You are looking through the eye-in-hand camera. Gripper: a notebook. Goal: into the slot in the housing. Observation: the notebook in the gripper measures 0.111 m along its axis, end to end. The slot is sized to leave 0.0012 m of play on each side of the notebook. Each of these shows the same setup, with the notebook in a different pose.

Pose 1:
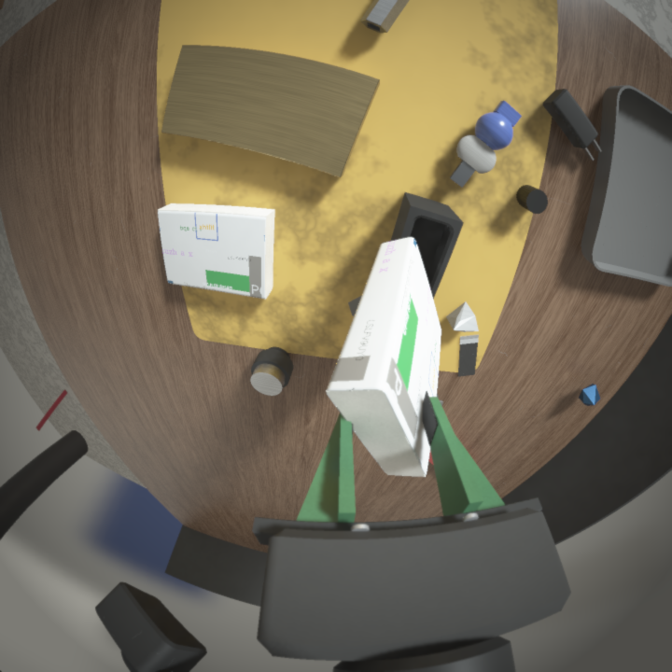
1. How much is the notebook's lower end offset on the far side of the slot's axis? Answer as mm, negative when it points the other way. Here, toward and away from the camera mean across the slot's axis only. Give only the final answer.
4.9
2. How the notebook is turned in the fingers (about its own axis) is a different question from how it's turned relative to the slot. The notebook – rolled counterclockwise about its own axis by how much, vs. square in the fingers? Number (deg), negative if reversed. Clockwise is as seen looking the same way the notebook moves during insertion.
25
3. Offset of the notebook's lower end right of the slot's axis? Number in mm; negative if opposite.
-3.8
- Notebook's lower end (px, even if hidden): (413, 291)
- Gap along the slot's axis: 13.5 mm

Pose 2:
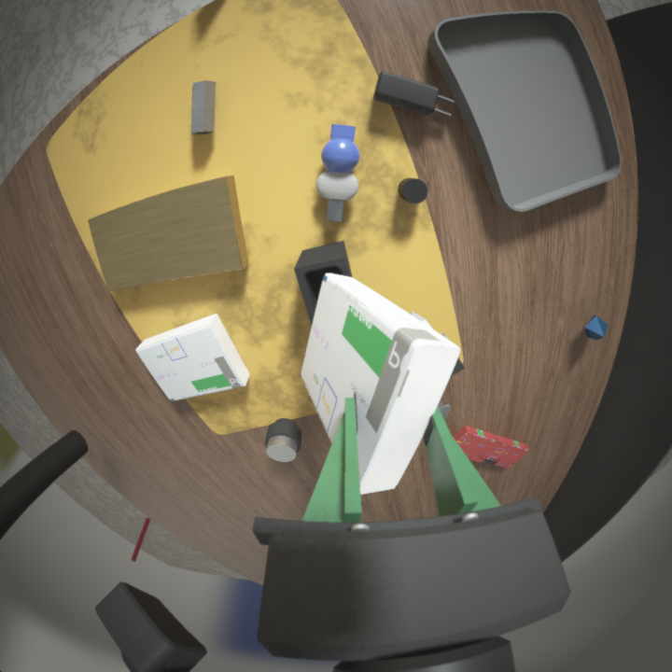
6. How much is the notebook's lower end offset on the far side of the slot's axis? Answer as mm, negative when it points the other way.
-1.7
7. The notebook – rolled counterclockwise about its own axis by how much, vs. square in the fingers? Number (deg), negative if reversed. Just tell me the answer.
-14
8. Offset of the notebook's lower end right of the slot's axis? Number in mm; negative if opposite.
-5.5
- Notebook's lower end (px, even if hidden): (326, 329)
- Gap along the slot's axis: 17.7 mm

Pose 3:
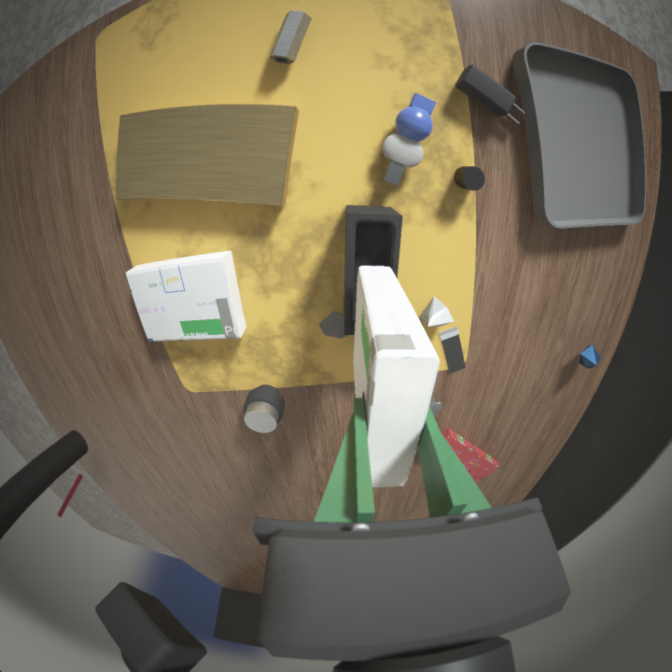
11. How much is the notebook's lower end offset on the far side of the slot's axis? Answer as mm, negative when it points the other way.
26.0
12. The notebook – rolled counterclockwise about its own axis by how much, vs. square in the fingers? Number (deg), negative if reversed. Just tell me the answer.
0
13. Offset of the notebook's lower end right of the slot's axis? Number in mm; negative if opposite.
-6.8
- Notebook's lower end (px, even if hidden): (371, 319)
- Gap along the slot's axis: 12.0 mm
